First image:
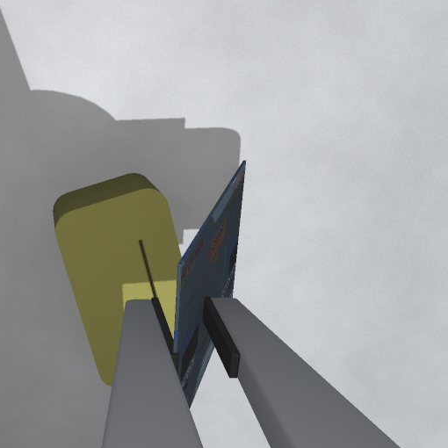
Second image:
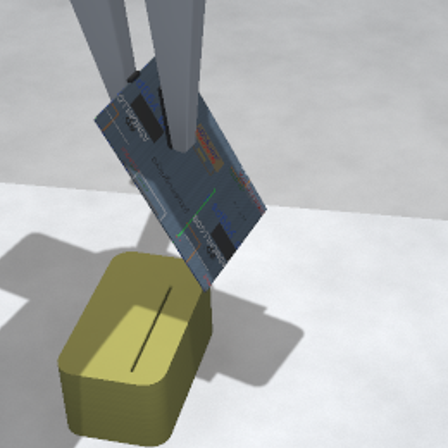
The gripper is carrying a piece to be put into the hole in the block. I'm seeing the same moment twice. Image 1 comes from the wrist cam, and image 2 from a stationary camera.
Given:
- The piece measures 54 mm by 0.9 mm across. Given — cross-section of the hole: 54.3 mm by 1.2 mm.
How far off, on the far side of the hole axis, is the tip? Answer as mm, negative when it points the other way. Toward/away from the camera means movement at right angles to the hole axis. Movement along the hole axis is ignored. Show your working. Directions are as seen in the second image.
The second image: tip at [237, 249], hole at [152, 326]
The first image: tip at [237, 236], hole at [156, 301]
Let g be the gap along the axis, d the offset away from the second image's camera, and s the offset to the right in the second image
s ≈ 37.4 mm
In the second image it looks 28.6 mm out along the axis: 0.75 g + 0.66 d - 0.03 s = 28.6
In the first image it looks -8.2 mm out along the axis: 0.41 g - 0.91 d - 0.12 s = -8.2
Solving: g = 25.8 mm, d = 15.7 mm
=> 15.7
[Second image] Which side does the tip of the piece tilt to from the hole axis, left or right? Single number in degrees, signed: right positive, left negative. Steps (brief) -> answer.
Tip at [237, 249]
50 mm back along its center line: [178, 154]
If it were straight, that would be at [233, 149]
The difference has a component of 54.8 px left
At about 2.54 px/mm, that's 54.8 / 2.54 = 21.6 mm
Its tail end leans asin(21.6 / 50) = 26° that way, so its tip points right
=> 26
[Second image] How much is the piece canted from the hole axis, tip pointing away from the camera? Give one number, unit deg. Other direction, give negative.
-9
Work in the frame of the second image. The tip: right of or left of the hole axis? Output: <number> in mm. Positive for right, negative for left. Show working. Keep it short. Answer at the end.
Tip at [237, 249], hole at [152, 326]
Gap along the axis ≈ 25.8 mm
Pushed straight in, it lands at [238, 296]
Its miss has a component of 88.2 px right
Scale that way ≈ 2.36 px/mm
Offset = 88.2 / 2.36 = 37.4 mm
=> 37.4
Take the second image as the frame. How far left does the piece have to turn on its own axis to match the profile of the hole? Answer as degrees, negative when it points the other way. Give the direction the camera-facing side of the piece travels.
-16
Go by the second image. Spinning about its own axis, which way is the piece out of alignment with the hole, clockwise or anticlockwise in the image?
It's out clockwise.
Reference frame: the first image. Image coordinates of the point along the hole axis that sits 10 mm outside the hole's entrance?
[161, 311]
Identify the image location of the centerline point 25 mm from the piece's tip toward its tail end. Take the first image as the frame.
[223, 264]
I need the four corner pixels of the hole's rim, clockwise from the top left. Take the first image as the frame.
[139, 243], [142, 242], [172, 356], [170, 357]
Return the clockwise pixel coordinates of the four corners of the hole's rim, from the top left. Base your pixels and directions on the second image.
[169, 287], [171, 287], [133, 369], [130, 368]
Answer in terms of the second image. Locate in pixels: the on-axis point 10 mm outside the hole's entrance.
[150, 308]
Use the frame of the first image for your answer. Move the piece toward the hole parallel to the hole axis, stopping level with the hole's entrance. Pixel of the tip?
[216, 218]
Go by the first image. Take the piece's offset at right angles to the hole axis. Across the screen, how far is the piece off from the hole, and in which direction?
20.9 mm to the right
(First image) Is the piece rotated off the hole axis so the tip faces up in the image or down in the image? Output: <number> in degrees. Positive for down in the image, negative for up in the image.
-8
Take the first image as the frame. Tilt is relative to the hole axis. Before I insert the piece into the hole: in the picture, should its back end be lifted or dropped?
Lifted
